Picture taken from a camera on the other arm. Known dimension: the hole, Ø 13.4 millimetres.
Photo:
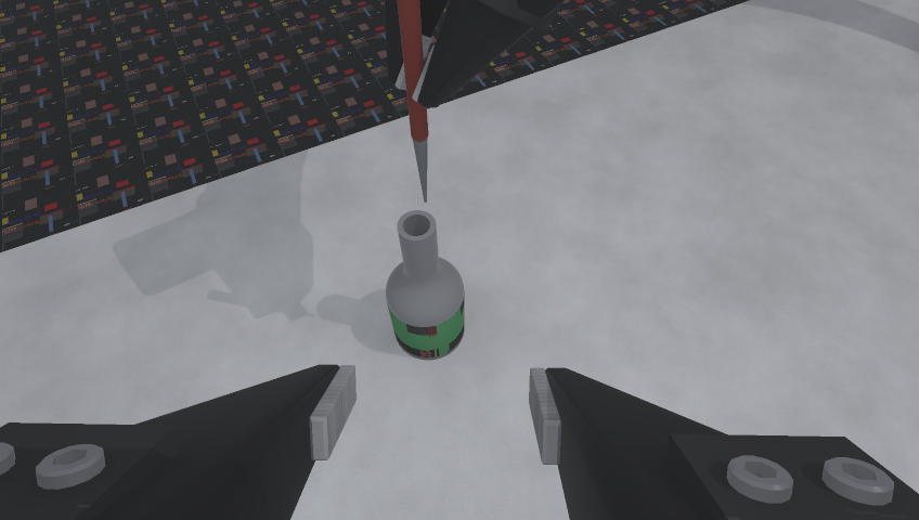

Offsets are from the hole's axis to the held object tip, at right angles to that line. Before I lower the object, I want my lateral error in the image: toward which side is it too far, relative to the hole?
The right.

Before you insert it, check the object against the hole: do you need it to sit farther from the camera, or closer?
Farther

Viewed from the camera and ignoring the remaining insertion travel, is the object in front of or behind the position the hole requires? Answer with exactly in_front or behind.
in_front
